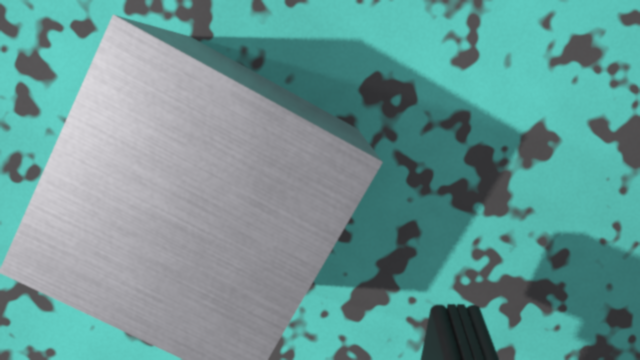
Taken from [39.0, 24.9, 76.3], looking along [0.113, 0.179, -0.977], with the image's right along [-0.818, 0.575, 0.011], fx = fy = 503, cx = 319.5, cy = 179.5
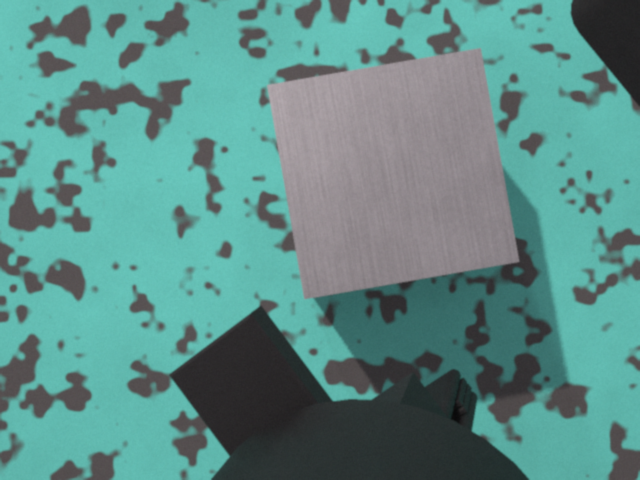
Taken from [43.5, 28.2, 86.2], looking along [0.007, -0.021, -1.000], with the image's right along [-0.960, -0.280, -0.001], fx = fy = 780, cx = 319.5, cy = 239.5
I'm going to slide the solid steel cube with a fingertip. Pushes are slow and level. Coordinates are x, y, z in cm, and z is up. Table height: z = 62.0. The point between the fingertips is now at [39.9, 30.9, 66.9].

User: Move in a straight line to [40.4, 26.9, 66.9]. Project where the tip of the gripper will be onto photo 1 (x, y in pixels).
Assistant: [312, 203]

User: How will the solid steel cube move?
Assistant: It slides, and turns counterclockwise by about 20° (seen from above).
